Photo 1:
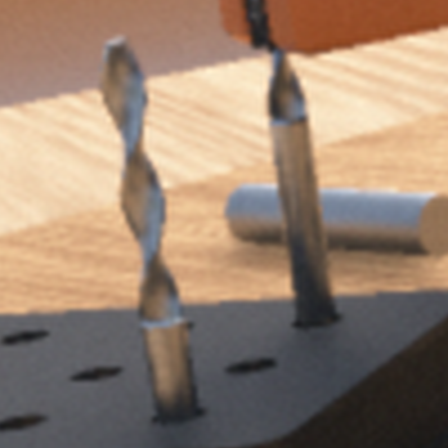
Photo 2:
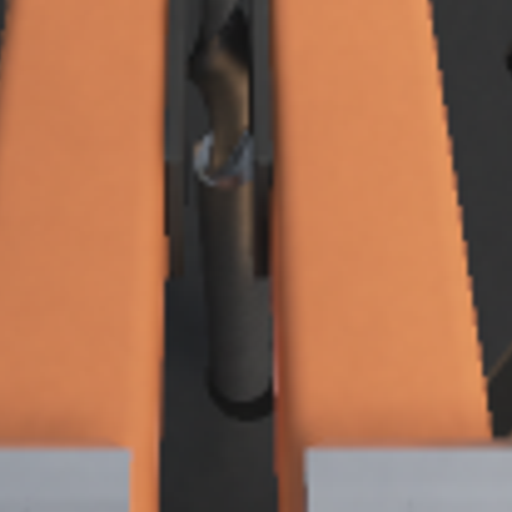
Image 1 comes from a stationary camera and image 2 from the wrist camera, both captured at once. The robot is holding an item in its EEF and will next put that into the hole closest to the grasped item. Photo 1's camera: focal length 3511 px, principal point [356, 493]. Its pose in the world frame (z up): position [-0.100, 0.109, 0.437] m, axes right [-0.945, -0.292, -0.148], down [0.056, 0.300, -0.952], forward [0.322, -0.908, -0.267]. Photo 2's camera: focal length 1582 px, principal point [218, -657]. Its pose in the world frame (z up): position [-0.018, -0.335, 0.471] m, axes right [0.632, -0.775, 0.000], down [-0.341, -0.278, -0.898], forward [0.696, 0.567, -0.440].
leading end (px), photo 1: [317, 320]
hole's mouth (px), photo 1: [317, 321]
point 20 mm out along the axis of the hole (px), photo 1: [292, 162]
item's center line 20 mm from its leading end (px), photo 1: [294, 162]
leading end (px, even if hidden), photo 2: [242, 373]
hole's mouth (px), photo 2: [247, 377]
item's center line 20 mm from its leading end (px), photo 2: [230, 204]
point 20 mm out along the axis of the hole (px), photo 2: [249, 210]
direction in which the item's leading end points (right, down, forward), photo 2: [0.05, 0.90, 0.44]
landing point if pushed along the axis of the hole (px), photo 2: [242, 374]
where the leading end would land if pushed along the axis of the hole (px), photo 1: [317, 322]
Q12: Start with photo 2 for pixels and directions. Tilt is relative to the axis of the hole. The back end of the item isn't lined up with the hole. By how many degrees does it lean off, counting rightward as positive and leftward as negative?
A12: -3°
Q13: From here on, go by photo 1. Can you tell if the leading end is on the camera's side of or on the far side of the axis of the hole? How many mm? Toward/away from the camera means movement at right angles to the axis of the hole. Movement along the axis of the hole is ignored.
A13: 0 mm
